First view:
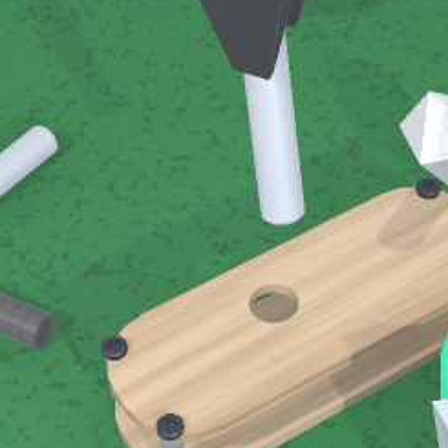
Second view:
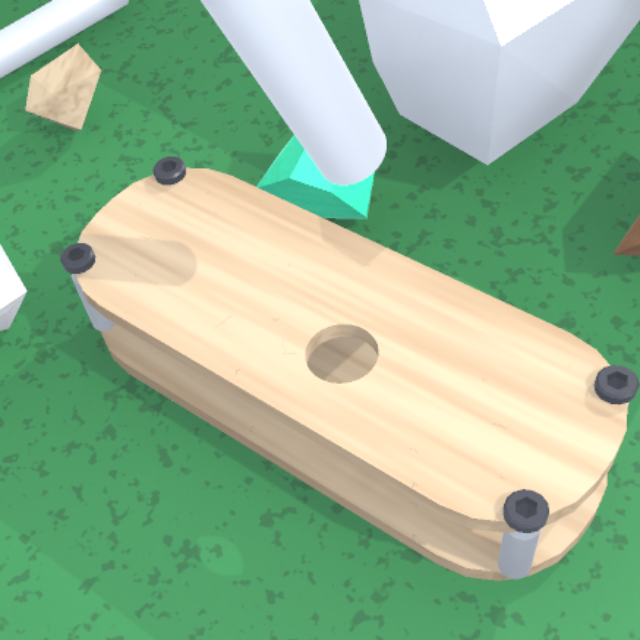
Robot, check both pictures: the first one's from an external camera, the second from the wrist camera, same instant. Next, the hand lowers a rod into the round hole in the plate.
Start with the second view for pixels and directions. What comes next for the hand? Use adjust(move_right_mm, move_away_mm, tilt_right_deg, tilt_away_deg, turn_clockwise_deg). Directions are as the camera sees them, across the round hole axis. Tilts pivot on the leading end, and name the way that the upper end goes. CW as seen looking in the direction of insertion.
adjust(-4.3, -4.1, 18, 12, 0)
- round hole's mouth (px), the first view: (273, 303)
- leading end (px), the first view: (283, 217)
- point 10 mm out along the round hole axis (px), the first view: (273, 276)
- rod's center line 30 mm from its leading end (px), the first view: (268, 89)
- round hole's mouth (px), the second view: (341, 353)
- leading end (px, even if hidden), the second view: (355, 157)
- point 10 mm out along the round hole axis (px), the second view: (337, 313)
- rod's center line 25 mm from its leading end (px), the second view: (276, 32)
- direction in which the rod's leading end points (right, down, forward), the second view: [0.44, 0.30, 0.85]
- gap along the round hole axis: 36.5 mm
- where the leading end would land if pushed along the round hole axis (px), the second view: (366, 330)
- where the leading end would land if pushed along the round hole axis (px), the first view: (285, 321)
